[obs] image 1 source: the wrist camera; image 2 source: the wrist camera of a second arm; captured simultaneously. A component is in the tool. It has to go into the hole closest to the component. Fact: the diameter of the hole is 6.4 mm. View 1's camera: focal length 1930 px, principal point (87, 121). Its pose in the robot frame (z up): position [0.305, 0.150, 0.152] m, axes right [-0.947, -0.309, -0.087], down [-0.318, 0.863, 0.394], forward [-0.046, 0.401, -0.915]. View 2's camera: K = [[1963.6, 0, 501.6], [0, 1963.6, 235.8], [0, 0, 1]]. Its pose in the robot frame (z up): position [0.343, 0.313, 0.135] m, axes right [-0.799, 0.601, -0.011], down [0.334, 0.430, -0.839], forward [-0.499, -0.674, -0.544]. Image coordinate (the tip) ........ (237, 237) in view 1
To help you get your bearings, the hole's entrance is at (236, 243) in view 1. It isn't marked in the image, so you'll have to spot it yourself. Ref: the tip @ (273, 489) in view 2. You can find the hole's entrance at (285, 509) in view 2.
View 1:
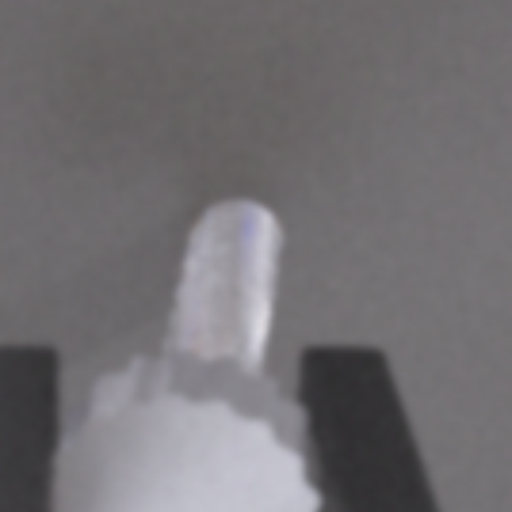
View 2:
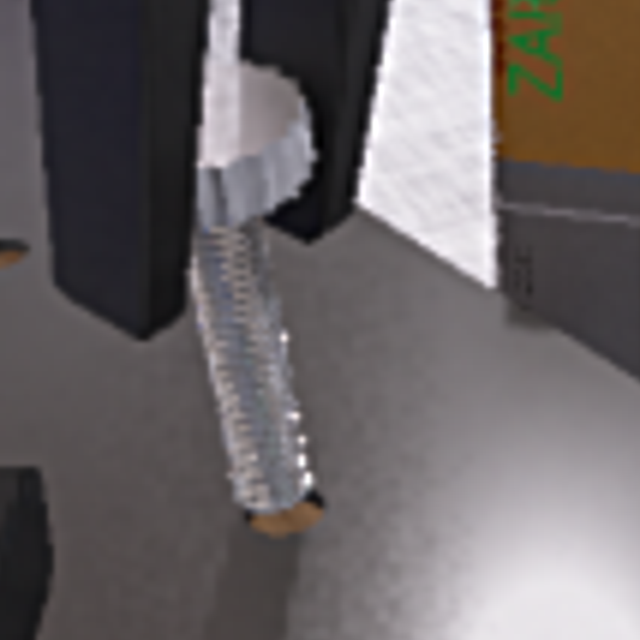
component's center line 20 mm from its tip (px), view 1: (208, 378)
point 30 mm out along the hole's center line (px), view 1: (243, 451)
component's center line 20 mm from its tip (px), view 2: (234, 286)
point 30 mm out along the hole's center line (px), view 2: (238, 173)
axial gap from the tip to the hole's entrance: 1.6 mm
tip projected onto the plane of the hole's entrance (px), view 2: (275, 505)
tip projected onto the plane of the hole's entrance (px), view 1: (236, 229)
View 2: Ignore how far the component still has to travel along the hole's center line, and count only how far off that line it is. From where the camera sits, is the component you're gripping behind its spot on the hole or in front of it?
Behind
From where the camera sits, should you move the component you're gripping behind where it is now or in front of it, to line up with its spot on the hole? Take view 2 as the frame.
In front
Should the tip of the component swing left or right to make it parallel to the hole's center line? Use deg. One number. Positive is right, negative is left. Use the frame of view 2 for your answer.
-2.0
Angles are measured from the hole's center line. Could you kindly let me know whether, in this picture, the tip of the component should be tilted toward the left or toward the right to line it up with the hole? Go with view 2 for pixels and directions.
The tip should be tilted toward the left.
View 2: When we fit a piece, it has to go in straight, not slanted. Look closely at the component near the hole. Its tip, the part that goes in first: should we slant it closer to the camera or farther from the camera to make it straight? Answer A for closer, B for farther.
A
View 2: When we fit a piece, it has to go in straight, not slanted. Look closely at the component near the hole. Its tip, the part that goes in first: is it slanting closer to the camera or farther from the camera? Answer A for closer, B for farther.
B
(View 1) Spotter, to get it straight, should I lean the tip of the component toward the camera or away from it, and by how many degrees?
Away from the camera, 2.3°
